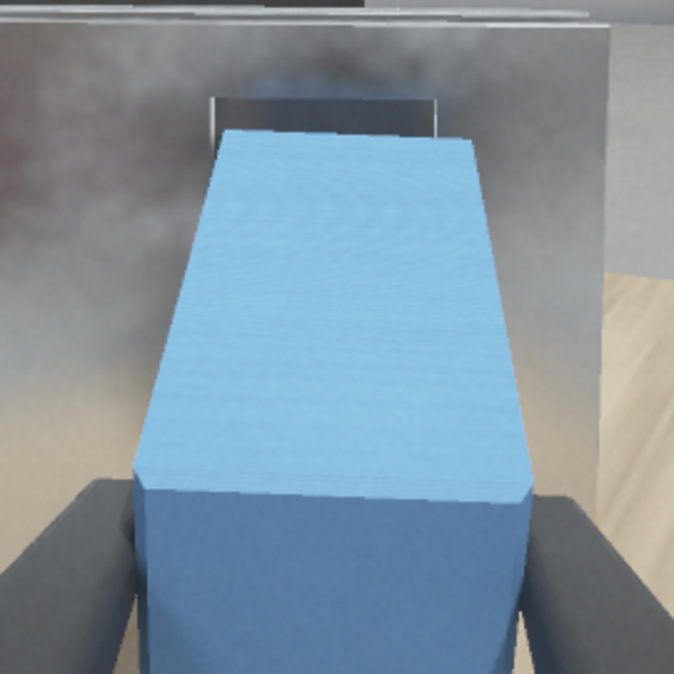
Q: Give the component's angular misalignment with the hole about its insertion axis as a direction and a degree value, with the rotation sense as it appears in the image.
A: clockwise 2 deg
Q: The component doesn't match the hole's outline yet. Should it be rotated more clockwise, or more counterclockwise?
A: It should be rotated more counterclockwise.
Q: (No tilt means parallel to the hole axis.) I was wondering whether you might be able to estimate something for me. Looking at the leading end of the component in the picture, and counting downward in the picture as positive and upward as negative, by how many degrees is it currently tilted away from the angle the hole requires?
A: -15°
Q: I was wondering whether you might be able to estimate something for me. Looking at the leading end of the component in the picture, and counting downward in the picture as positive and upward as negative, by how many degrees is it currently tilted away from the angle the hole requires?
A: -15°
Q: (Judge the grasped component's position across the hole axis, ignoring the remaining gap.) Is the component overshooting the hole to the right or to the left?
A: right
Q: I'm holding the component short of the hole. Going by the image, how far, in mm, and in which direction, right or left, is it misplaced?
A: 3.4 mm, right
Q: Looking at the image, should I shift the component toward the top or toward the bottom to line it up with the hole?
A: Shift it toward the top of the image.
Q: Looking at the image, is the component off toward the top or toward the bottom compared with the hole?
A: It's off toward the bottom of the image.
